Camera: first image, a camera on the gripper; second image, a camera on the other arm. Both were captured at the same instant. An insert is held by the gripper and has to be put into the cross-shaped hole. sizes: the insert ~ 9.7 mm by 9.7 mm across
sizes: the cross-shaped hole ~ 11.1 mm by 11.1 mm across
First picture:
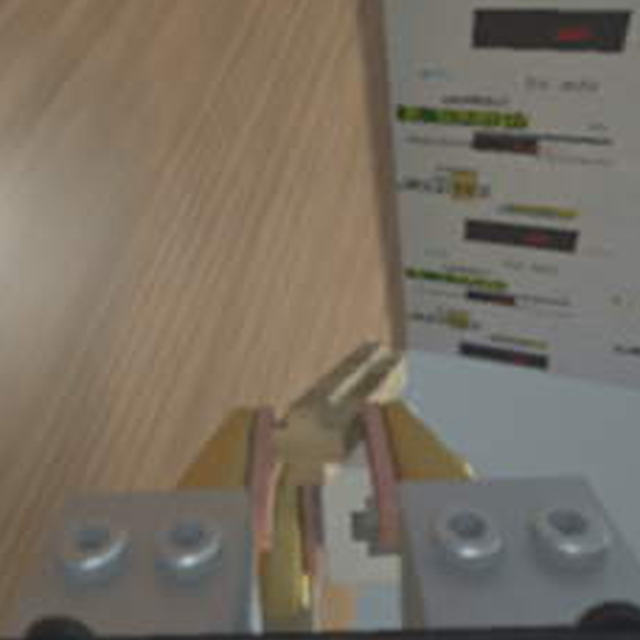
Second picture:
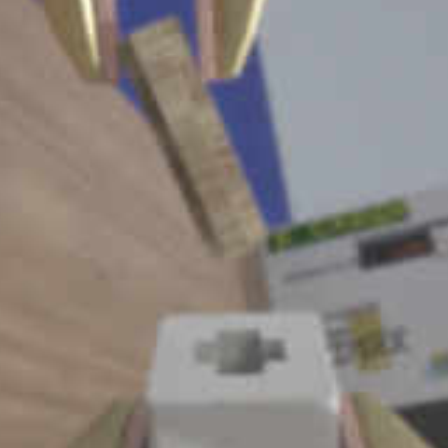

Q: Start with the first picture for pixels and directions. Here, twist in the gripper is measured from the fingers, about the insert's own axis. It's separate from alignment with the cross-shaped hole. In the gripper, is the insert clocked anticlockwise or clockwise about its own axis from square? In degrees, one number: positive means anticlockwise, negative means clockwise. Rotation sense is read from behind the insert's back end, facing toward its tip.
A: +4
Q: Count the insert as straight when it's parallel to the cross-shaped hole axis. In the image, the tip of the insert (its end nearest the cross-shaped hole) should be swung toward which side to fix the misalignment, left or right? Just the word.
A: left
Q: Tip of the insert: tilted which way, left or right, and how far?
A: 20° to the right
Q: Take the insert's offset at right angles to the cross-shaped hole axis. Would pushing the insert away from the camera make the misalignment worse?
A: No
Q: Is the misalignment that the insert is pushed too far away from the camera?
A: No
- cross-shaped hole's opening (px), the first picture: (381, 525)
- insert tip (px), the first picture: (377, 370)
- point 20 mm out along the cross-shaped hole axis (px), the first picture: (396, 586)
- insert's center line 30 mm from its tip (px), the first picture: (322, 428)
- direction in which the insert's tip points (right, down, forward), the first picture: [0.39, -0.05, 0.92]
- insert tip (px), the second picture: (238, 243)
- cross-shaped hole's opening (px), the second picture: (239, 350)
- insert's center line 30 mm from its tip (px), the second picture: (162, 69)
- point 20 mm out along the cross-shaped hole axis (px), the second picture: (233, 191)
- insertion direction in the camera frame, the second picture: [0.05, 0.97, 0.26]
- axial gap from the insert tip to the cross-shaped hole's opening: 3.3 mm
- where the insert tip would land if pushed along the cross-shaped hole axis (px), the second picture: (239, 263)
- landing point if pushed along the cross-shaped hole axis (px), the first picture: (375, 365)
